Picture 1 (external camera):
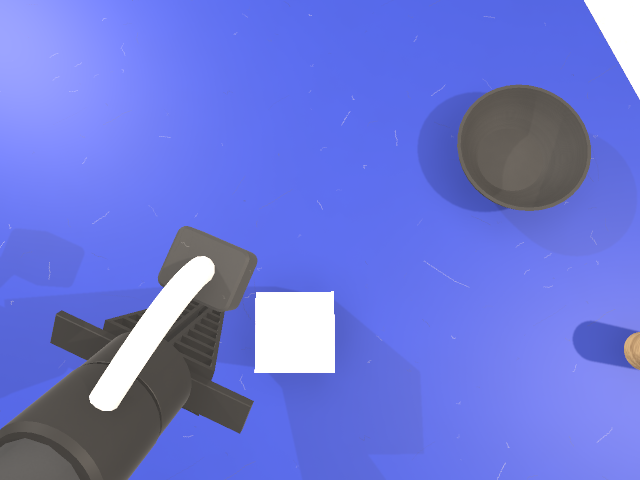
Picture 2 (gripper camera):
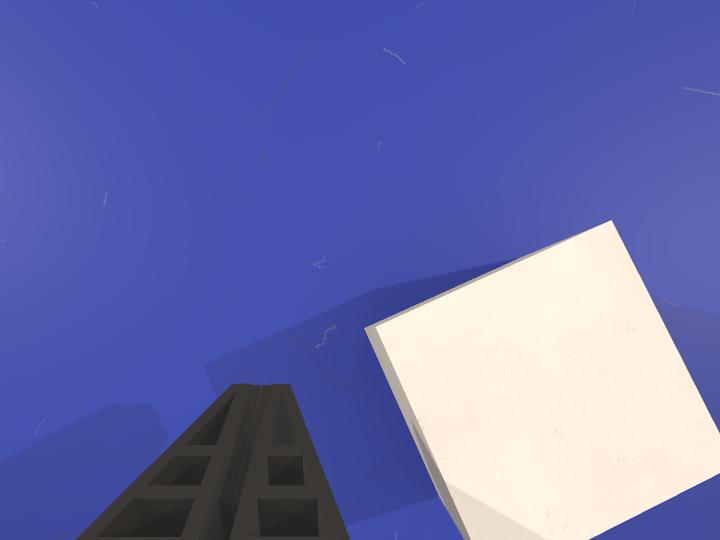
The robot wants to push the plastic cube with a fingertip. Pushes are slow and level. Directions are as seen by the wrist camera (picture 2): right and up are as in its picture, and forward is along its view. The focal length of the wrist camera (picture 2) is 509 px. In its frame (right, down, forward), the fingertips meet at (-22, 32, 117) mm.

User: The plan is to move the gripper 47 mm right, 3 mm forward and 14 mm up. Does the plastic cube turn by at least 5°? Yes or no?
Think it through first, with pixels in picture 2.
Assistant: The push goes from (262, 408) to (462, 345).
In picture 2, it goes mostly right.
The center of mass is at (510, 382). Projected to the push's height, it's at (542, 391).
The push's line passes above the center of mass.
Pushing right, above the center of mass, turns it clockwise.
Answer: Yes

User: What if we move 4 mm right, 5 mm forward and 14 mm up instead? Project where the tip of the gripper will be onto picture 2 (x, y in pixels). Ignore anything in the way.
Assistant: (281, 343)

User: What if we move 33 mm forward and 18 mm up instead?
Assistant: (284, 316)
